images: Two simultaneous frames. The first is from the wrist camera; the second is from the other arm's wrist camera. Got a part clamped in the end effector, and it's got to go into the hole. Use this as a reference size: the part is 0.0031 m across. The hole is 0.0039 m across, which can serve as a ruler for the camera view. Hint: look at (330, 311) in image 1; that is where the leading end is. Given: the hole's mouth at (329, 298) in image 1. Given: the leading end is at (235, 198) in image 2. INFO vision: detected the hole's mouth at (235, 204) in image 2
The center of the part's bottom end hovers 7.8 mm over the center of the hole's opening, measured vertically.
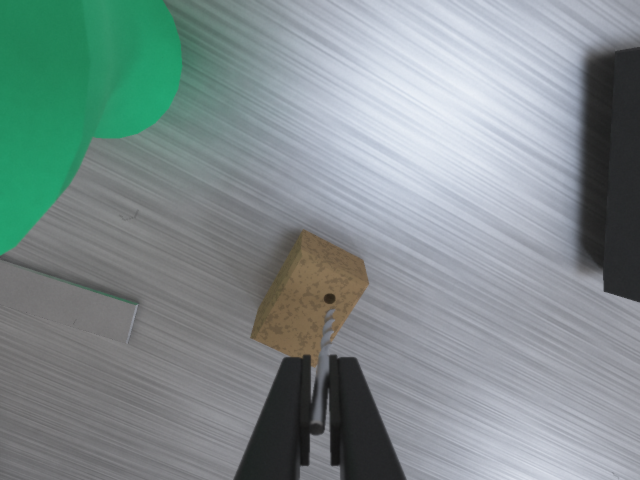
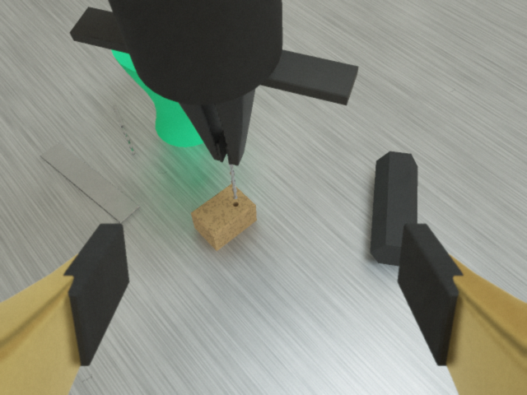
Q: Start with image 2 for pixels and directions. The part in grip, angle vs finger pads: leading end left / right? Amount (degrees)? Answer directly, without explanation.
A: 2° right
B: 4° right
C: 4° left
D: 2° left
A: B

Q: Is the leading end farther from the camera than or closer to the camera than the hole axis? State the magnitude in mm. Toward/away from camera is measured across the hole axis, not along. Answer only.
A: Closer, 0.3 mm

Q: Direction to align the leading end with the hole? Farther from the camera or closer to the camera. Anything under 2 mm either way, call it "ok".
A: ok

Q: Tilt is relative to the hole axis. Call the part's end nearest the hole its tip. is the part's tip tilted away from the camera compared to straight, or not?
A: no

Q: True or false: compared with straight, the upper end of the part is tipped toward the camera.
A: False

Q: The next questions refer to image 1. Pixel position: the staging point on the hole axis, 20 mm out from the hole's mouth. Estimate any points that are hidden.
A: (331, 332)

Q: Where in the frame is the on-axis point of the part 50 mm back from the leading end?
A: (318, 408)

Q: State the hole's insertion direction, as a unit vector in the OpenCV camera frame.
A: [0.00, -0.34, 0.94]

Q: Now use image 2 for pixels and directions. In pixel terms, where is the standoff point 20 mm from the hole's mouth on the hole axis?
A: (233, 187)

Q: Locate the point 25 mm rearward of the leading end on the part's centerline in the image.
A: (231, 171)

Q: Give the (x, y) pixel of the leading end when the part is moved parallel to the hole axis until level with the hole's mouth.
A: (235, 204)

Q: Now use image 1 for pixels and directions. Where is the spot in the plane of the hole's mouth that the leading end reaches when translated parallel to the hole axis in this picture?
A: (330, 299)

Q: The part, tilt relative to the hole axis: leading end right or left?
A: Right

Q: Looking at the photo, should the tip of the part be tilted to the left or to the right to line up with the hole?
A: To the left.
